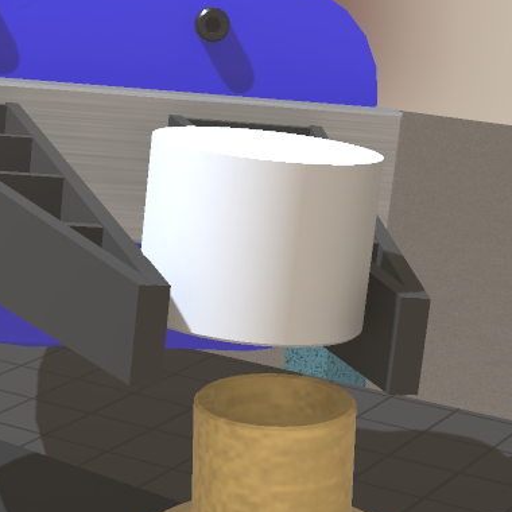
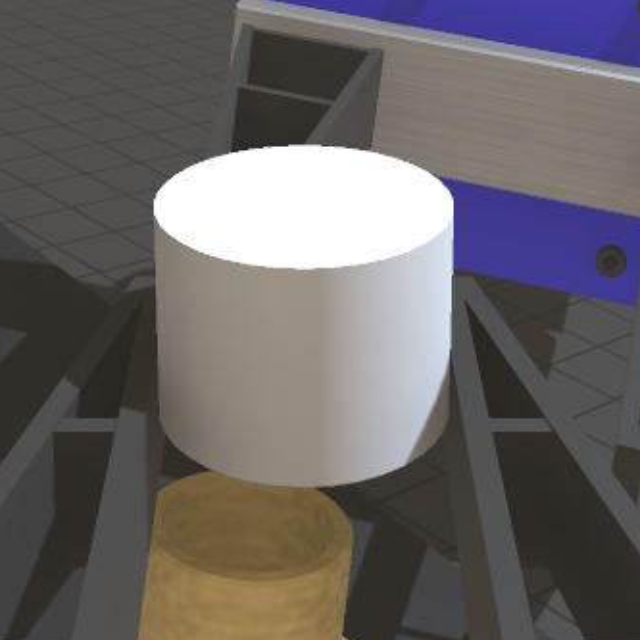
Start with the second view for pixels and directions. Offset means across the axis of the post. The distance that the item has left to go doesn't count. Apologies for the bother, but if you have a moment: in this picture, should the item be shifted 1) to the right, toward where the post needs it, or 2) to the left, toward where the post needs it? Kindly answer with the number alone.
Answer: 2

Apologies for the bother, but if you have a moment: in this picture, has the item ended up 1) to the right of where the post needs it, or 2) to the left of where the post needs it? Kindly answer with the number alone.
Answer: 1

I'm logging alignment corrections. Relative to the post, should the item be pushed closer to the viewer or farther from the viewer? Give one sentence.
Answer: It should be pushed closer to the viewer.

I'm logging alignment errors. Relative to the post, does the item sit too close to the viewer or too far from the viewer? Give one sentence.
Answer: It sits too far from the viewer.

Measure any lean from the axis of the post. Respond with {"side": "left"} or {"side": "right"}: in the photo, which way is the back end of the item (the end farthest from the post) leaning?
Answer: {"side": "left"}

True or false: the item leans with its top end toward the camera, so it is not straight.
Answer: True

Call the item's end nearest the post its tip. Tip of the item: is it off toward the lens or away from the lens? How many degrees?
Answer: Away from the lens, 3°
